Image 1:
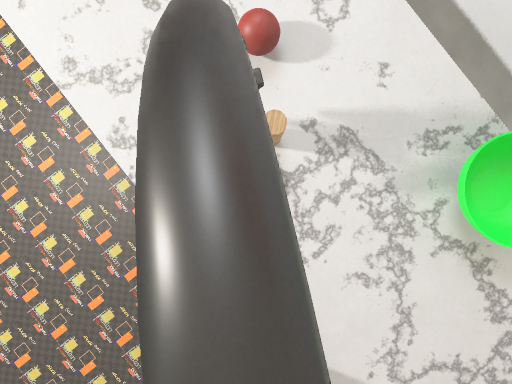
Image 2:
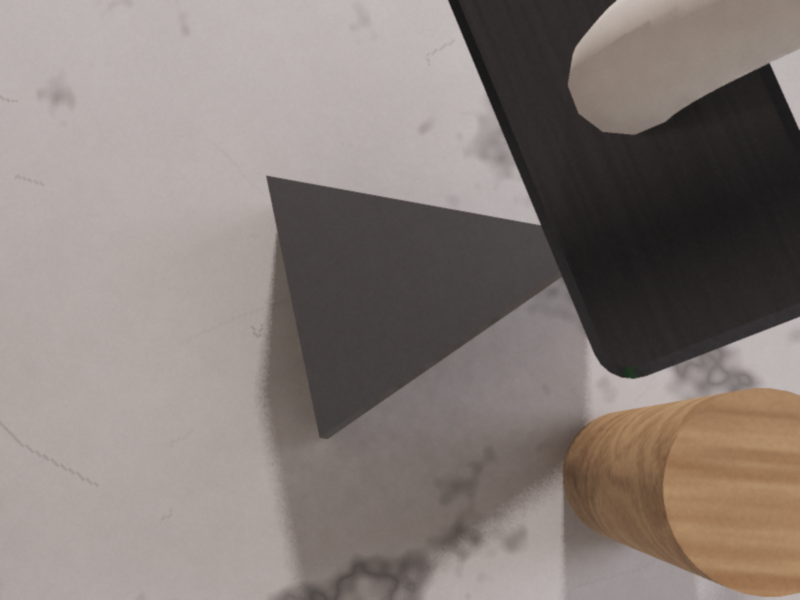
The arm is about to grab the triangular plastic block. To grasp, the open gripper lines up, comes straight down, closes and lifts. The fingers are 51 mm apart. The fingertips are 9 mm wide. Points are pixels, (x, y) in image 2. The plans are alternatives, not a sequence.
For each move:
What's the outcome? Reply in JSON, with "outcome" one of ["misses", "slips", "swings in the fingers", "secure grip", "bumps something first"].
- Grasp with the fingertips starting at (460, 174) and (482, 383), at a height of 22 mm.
{"outcome": "secure grip"}
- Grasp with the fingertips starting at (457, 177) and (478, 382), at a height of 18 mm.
{"outcome": "secure grip"}
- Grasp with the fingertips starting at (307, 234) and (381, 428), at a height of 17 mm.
{"outcome": "bumps something first"}
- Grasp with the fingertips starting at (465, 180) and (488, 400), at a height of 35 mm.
{"outcome": "misses"}
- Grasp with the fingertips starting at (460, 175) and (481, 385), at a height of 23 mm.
{"outcome": "secure grip"}
